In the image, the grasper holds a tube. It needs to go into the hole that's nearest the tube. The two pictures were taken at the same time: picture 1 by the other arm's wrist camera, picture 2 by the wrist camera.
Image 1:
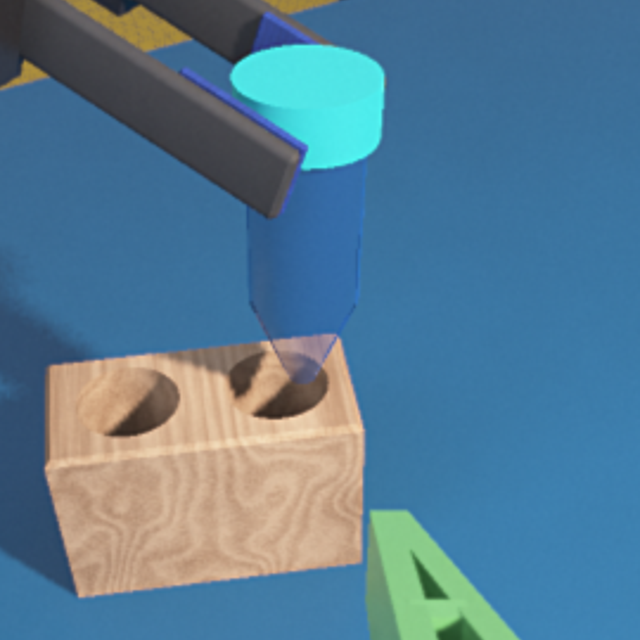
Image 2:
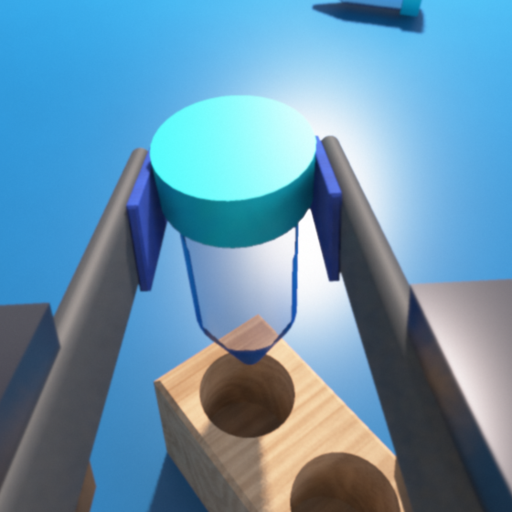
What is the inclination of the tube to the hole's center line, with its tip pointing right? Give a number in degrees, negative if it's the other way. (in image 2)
+4

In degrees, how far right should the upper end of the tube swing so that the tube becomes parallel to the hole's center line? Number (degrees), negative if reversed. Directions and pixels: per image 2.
+4

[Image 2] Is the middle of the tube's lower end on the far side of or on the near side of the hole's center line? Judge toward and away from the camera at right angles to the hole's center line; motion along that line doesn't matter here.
Far side

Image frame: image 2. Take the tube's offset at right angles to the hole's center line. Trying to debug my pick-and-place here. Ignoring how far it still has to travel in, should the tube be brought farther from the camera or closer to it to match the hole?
Closer

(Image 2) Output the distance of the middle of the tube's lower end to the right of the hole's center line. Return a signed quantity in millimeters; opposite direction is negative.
+0.3

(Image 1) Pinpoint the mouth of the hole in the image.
(276, 383)

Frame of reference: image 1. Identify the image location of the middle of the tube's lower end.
(301, 376)

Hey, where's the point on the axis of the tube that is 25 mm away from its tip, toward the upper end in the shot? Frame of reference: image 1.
(303, 294)

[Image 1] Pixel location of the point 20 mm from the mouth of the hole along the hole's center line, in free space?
(273, 323)

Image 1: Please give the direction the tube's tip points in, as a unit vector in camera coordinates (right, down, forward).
[0.01, 0.71, 0.71]

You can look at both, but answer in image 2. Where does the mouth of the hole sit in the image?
(247, 391)

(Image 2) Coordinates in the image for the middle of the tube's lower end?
(249, 354)

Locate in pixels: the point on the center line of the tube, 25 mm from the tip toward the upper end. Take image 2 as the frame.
(245, 304)

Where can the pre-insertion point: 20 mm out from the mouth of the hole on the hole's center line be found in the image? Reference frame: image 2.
(248, 355)

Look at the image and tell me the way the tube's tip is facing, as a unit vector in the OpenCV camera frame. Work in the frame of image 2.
[0.08, 0.68, 0.73]

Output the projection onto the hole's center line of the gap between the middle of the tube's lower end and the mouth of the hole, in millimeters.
6.5

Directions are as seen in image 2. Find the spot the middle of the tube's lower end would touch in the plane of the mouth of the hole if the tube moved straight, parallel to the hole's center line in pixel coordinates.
(249, 365)

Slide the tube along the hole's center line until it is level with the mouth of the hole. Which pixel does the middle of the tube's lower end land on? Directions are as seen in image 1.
(302, 395)
